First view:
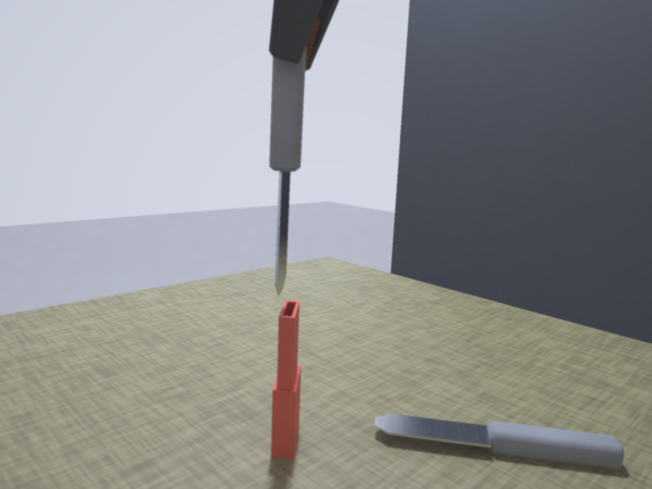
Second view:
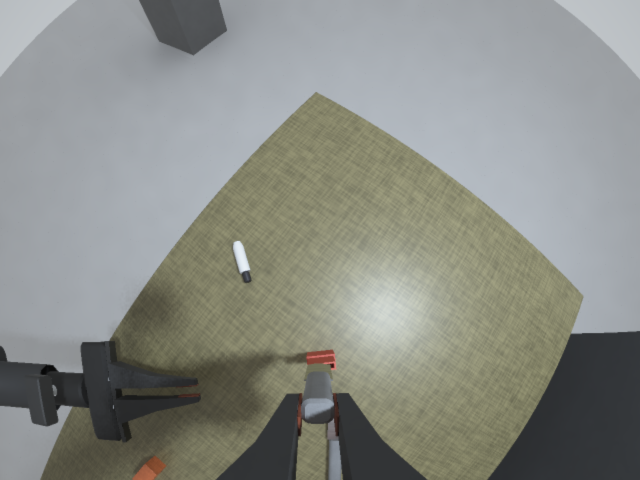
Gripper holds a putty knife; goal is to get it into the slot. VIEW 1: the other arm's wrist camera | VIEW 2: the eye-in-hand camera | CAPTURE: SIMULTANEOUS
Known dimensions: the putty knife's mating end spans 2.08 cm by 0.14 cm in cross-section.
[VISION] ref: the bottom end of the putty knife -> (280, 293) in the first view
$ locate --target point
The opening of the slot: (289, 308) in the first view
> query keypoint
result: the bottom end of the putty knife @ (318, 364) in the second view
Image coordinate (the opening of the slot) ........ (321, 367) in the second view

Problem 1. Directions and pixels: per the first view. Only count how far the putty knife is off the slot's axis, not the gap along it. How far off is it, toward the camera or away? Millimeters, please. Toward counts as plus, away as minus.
+1.7 mm

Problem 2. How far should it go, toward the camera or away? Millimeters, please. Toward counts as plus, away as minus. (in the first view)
-1.7 mm

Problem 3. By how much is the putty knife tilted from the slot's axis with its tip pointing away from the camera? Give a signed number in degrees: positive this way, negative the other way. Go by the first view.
1

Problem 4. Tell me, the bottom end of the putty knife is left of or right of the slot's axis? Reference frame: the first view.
left

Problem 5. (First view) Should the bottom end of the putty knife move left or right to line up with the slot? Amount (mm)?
5.2 mm right

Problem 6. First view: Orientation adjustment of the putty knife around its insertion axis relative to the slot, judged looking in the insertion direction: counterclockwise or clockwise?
counterclockwise

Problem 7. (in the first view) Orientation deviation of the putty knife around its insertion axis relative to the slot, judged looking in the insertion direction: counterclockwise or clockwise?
clockwise

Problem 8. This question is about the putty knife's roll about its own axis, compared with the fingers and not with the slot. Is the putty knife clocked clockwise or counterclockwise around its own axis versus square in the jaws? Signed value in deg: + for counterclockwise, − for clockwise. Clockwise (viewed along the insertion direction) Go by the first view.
0

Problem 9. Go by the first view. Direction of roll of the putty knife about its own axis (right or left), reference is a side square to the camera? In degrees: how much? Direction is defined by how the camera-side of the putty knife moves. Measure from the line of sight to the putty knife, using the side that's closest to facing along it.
13° left

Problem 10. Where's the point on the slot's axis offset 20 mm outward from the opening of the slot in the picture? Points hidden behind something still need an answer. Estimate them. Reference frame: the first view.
(290, 272)

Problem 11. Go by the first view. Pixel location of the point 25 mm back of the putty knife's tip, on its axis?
(282, 246)

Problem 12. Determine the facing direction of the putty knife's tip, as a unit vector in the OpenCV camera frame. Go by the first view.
[-0.06, 0.97, 0.22]

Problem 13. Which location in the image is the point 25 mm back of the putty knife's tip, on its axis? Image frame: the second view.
(318, 369)

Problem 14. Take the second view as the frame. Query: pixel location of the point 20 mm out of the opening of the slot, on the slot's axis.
(322, 371)

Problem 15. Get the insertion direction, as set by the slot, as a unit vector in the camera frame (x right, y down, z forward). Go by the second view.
[-0.01, 0.25, 0.97]

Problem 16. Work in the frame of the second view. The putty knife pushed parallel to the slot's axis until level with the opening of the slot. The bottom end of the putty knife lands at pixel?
(318, 362)

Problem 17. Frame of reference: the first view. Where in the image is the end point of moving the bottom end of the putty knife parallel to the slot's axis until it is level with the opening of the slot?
(279, 309)
